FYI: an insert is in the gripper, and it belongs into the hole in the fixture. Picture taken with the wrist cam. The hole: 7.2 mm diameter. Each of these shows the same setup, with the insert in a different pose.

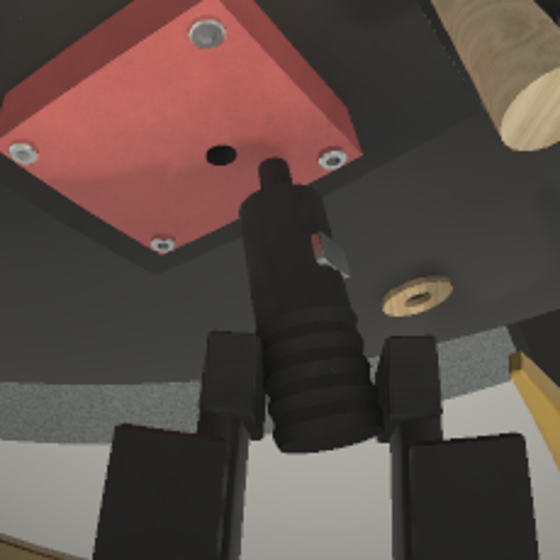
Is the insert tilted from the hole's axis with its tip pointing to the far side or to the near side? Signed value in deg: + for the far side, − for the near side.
0

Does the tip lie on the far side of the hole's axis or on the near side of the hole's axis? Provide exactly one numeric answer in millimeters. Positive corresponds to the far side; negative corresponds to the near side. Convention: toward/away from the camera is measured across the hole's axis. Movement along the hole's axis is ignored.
1.8

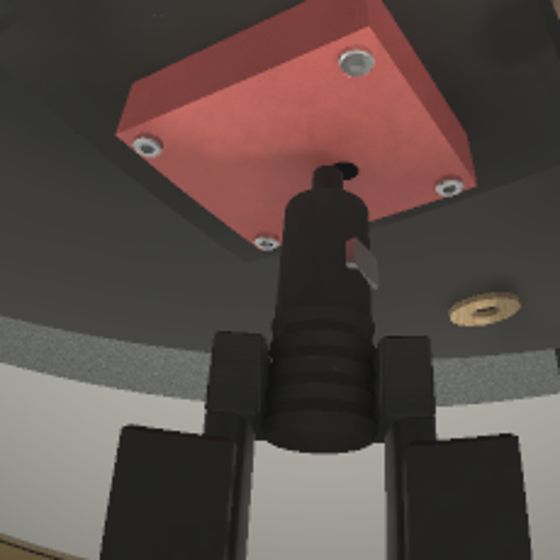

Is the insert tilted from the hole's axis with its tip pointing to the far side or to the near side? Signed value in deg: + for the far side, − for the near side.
7

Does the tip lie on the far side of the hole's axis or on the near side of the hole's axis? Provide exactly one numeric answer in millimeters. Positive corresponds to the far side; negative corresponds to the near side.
0.1

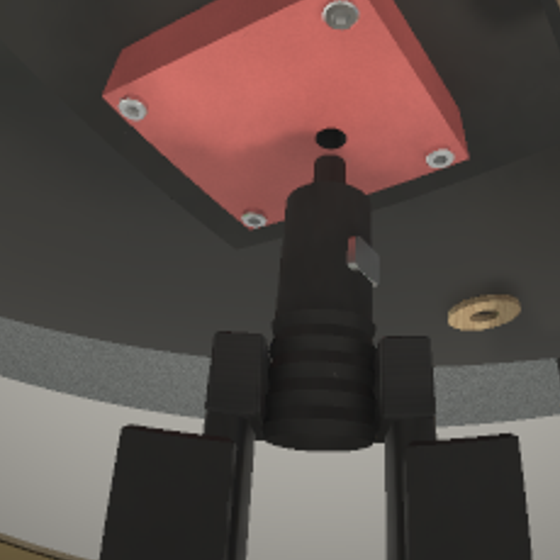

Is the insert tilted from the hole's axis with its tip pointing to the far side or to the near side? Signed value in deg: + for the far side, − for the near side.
-1

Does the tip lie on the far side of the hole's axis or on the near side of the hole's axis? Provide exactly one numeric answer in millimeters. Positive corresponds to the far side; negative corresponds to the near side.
3.3

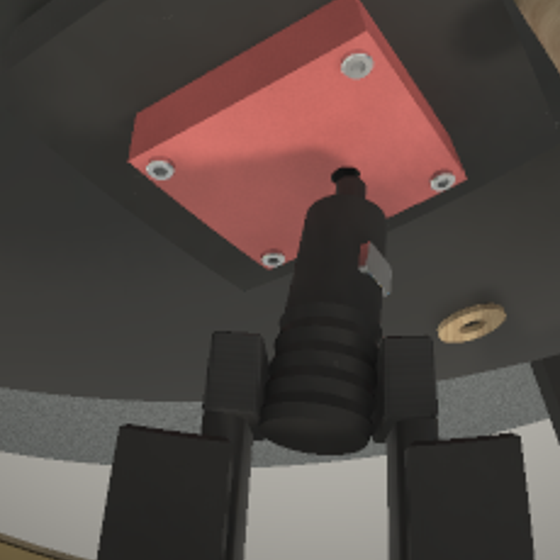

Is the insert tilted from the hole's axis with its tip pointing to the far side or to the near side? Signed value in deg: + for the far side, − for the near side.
8

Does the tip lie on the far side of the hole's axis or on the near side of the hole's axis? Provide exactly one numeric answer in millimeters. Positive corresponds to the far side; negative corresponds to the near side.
-4.4

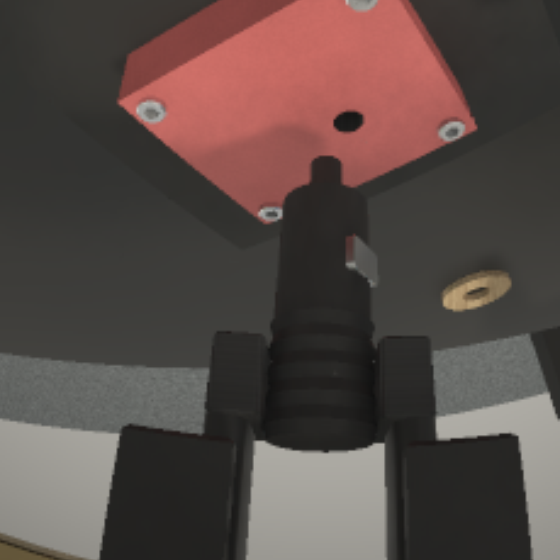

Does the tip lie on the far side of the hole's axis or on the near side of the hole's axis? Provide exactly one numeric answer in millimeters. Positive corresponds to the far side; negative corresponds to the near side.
3.1

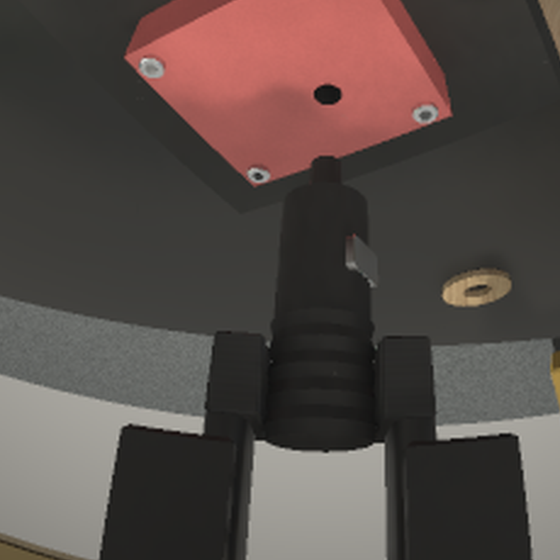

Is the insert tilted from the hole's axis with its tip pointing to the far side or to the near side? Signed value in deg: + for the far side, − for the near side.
0

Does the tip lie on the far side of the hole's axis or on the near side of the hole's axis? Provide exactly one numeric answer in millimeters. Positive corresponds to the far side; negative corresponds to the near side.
0.0

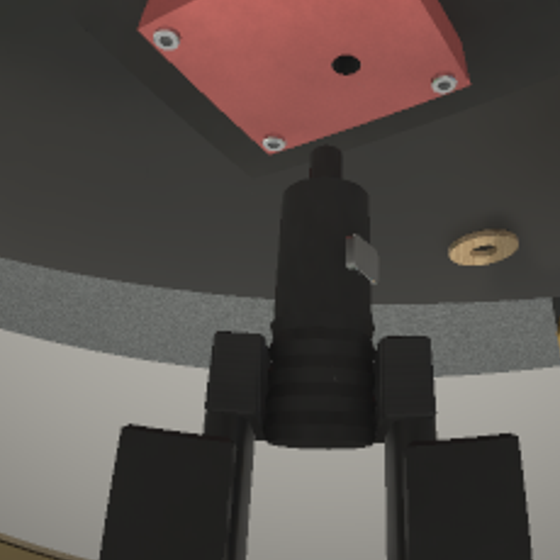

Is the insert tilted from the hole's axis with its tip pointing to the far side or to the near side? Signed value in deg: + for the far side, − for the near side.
0

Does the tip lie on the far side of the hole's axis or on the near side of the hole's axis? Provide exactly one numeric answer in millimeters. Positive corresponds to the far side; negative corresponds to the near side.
0.8

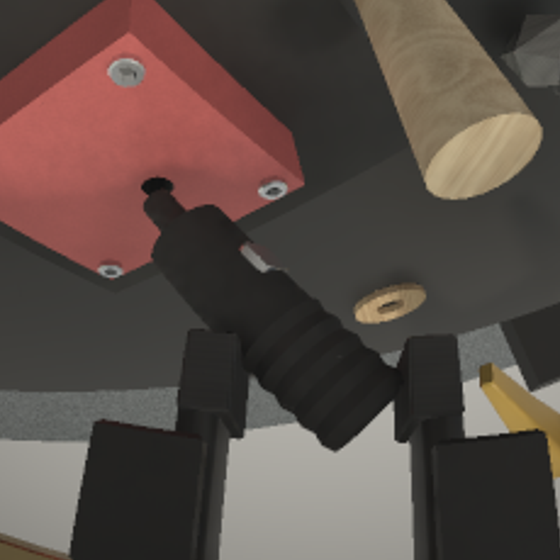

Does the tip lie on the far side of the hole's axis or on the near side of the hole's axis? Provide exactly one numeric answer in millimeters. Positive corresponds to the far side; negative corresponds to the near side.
-1.6
